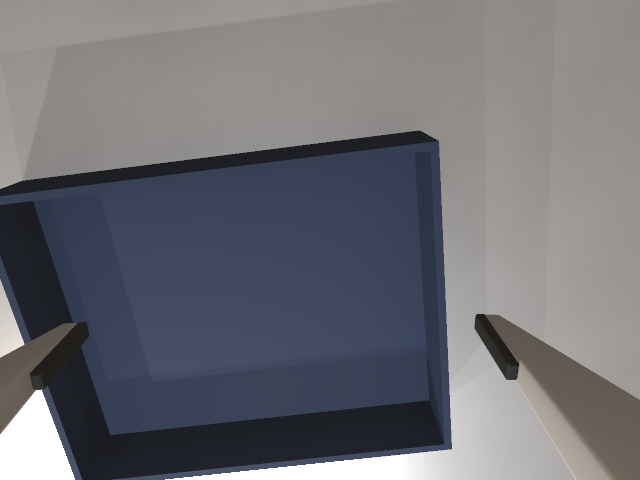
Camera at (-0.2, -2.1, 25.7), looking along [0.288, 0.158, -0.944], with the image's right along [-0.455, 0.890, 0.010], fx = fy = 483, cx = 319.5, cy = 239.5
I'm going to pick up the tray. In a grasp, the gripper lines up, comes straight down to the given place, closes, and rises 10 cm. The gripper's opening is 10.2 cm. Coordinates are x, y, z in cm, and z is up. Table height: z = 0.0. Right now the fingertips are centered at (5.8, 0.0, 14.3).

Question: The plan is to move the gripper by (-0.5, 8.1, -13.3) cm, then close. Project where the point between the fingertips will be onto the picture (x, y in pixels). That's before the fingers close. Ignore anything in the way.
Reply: (434, 255)

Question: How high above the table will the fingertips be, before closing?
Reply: 1.0 cm

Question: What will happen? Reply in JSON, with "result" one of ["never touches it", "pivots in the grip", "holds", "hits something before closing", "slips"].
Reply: {"result": "holds"}
